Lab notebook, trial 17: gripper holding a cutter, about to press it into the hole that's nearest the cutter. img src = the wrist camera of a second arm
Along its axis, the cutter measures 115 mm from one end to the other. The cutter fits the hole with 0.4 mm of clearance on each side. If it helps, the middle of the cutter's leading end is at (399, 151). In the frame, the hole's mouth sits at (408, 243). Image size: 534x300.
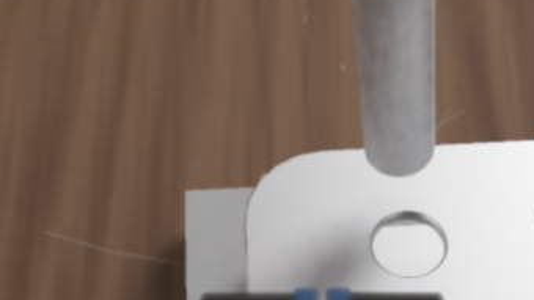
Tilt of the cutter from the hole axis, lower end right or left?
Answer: right
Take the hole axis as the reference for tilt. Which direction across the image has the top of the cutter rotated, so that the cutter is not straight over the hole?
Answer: Left
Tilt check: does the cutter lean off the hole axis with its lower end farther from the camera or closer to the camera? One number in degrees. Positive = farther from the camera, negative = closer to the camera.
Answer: 2.5
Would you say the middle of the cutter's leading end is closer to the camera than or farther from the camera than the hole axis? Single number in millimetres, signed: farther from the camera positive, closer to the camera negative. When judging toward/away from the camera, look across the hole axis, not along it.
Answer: 10.3
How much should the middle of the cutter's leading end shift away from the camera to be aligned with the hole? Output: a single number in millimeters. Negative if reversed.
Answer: -10.3
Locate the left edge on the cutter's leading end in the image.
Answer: (371, 149)
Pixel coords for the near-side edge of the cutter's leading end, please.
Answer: (397, 175)
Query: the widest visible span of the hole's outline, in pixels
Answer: 72
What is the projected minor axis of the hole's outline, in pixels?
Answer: 61
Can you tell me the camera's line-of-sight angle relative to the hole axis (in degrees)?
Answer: 31.4
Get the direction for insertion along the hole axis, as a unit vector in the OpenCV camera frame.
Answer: [-0.01, 0.49, 0.87]
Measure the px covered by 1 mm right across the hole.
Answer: 5.5
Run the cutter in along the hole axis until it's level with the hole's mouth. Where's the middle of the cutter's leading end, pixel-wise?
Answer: (395, 194)
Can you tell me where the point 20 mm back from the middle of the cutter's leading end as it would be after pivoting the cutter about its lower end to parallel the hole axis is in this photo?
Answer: (406, 80)
